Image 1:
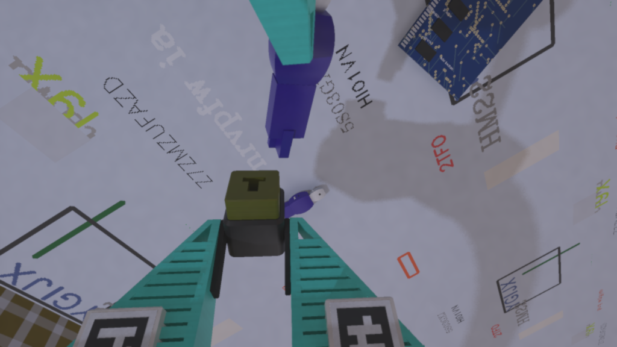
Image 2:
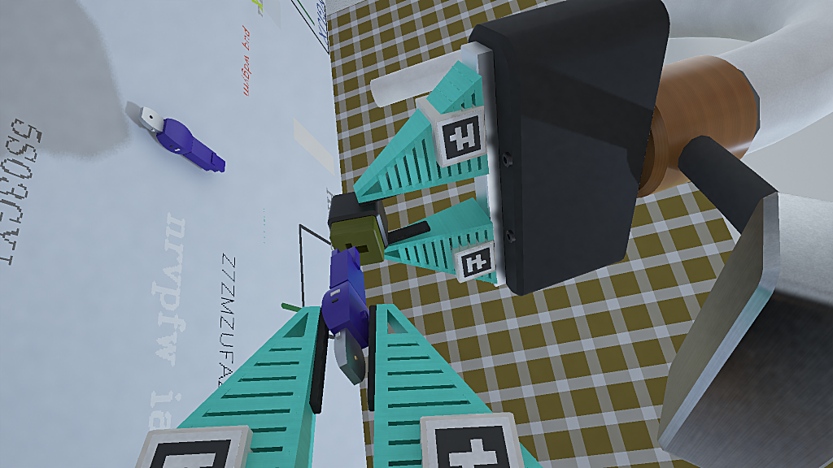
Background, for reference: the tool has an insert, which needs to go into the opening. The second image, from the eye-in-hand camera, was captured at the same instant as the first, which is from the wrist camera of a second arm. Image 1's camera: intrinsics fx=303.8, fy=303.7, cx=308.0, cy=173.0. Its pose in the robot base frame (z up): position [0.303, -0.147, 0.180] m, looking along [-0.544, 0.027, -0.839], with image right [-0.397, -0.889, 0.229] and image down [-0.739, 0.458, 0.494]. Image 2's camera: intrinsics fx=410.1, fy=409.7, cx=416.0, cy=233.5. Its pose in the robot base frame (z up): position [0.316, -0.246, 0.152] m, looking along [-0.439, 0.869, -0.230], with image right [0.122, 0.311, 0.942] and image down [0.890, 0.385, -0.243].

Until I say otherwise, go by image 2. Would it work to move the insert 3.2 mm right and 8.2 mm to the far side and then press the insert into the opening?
Not yet. Swing the insert's back end 4° left and 12° to the far side, pivoting on its tip. Turn it 14° clockwise, as seen from its back end. Then make that move, and push it straight in.
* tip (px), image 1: (280, 150)
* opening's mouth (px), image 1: (253, 184)
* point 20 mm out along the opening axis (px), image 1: (247, 125)
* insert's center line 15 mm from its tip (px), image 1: (289, 106)
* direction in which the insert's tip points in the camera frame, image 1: [-0.21, 0.72, 0.66]
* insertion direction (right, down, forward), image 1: [-0.03, 0.82, 0.58]
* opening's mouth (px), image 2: (357, 250)
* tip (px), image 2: (347, 254)
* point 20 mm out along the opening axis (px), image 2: (354, 292)
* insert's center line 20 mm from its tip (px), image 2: (348, 291)
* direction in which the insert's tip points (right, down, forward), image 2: [-0.16, -0.46, 0.87]
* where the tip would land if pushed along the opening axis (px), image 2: (349, 230)
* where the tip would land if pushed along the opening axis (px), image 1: (281, 182)
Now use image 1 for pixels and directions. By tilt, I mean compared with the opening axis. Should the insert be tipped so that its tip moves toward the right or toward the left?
Its tip should move toward the right.
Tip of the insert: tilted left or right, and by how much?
Left by 9°
